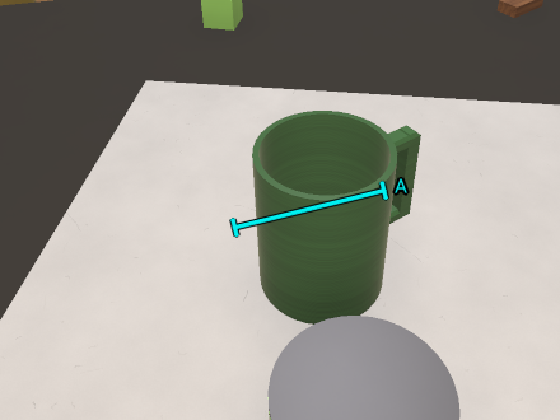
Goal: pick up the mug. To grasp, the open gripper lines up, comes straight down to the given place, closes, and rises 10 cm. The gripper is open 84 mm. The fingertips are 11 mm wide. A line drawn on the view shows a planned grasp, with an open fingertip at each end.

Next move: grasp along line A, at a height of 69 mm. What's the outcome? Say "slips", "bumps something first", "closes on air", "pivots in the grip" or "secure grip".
bumps something first
